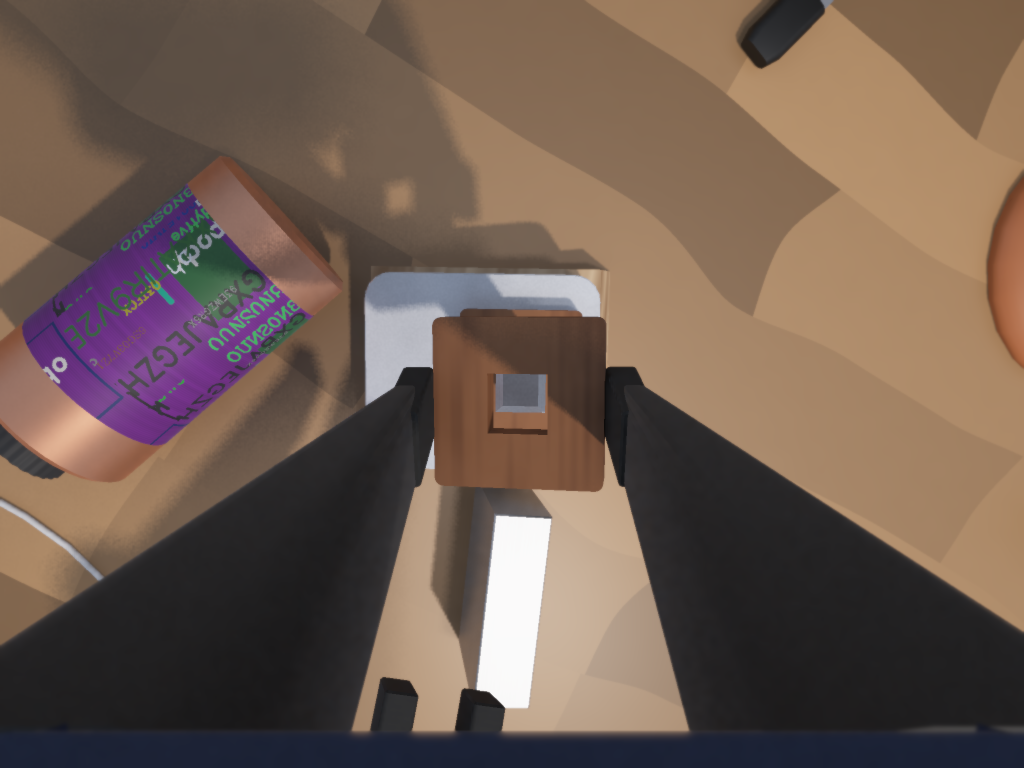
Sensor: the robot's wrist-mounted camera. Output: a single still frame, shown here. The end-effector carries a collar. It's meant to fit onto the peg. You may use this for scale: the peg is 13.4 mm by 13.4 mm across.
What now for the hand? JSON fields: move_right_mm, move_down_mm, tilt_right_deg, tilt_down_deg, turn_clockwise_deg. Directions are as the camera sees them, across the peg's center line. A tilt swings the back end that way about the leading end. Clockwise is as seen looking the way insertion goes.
{"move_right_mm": -0.3, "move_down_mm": -0.4, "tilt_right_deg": 9, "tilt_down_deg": 0, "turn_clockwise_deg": 1}
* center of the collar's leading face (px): (521, 400)
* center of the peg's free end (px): (520, 388)
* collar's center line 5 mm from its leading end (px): (518, 402)
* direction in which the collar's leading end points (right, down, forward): [0.16, -0.12, 0.98]
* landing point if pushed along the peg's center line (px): (521, 390)
